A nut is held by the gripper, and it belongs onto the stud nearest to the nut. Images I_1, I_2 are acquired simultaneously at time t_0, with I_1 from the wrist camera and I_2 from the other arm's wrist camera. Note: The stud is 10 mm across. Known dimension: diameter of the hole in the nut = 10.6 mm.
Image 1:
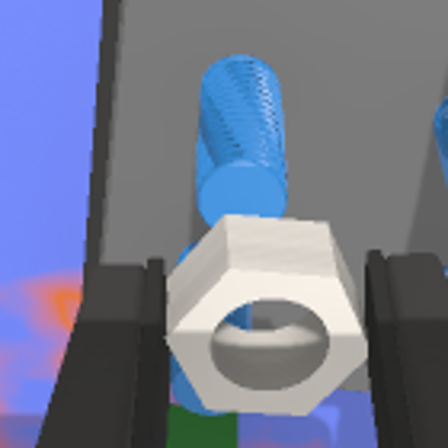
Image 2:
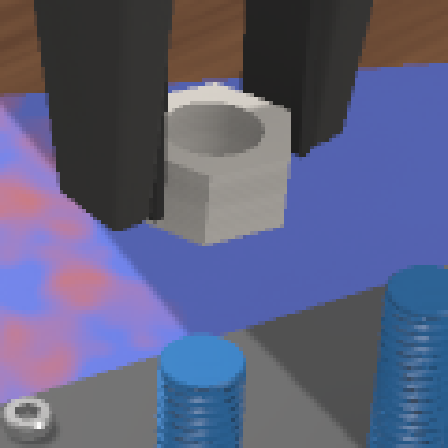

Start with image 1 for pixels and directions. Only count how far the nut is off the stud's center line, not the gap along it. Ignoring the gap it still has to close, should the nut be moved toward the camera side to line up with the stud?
No

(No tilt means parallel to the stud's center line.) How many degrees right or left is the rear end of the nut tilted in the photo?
3° right.

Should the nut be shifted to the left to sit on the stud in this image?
Yes
